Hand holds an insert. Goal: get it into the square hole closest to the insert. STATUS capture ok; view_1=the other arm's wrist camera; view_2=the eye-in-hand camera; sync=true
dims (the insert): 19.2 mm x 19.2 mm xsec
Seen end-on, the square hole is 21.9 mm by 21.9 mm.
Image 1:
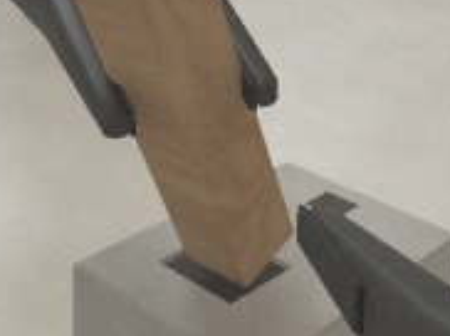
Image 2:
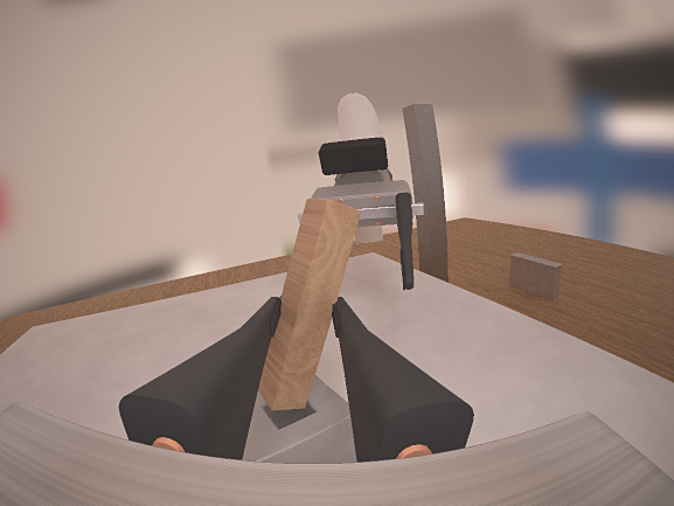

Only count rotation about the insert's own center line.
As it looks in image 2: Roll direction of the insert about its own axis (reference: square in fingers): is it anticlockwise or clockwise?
anticlockwise
